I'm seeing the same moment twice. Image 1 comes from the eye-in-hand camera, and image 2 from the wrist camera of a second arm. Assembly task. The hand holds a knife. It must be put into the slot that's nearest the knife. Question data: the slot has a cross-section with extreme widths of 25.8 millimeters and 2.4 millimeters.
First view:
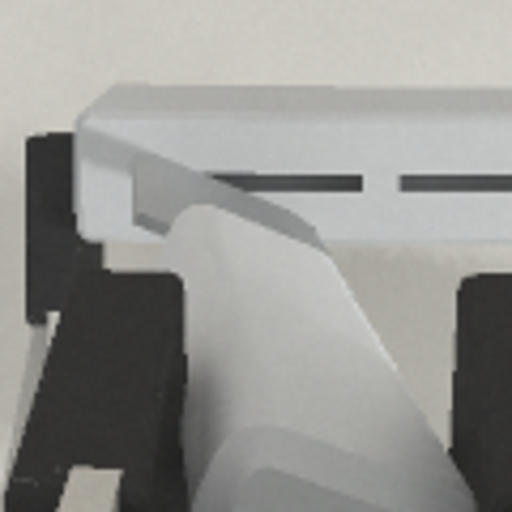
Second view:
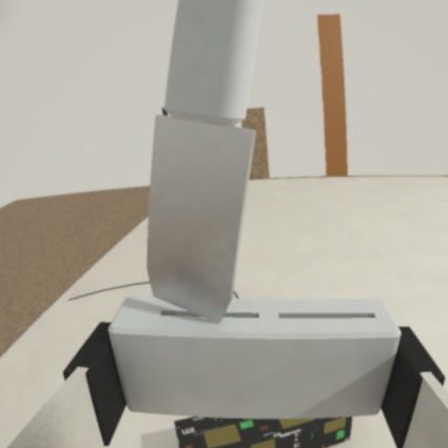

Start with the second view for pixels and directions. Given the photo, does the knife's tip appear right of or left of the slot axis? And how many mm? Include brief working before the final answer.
Leading end at (185,309), slot at (209,314)
Gap along the axis ≈ 1.4 mm
Pushed straight in, it lands at (186,313)
Its miss has a component of 23.3 px left
Scale that way ≈ 3.84 px/mm
Offset = 23.3 / 3.84 = 6.1 mm
Final answer: Left, 6.1 mm
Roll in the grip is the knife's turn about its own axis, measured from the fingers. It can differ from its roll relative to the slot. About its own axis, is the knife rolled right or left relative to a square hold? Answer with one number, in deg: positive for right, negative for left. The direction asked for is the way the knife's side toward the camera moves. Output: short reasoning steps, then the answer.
Across its leading end, its midline runs from (154,296) to (219,322)
Square in the fingers, that would run from (147,303) to (224,314)
So it's rolled about 24° left
Final answer: -24
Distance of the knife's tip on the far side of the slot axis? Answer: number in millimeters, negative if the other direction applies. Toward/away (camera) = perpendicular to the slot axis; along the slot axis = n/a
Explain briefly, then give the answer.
Leading end at (185,309), slot at (209,314)
Gap along the axis ≈ 1.4 mm
Pushed straight in, it lands at (186,313)
Its miss has a component of 2.4 px away from the camera
Scale that way ≈ 2.09 px/mm
Offset = 2.4 / 2.09 = 1.1 mm
Final answer: 1.1
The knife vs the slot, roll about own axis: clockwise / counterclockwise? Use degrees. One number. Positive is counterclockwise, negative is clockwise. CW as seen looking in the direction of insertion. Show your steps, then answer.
Across its leading end, its midline runs from (154,296) to (219,322)
Matched to the slot, that would run from (147,303) to (224,314)
So it's rolled about 24° clockwise
Final answer: -24
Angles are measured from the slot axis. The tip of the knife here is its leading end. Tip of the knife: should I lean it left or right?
Right.
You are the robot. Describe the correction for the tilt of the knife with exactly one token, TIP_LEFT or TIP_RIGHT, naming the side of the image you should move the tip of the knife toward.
TIP_RIGHT
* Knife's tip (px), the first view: (218,183)
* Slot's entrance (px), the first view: (265,182)
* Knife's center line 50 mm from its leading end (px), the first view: (249,270)
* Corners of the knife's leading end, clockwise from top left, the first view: (149,151), (288,209), (286,214), (147,156)
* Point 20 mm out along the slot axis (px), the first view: (259,212)
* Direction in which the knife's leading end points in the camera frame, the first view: [-0.12, -0.04, 0.99]
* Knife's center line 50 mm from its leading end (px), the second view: (204,109)
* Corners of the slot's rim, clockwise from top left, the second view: (161,310), (259,312), (259,318), (159,315)
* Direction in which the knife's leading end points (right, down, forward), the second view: [-0.15, 0.90, 0.41]
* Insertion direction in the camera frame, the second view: [-0.02, 0.91, 0.42]
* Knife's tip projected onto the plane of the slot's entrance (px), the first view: (219,181)
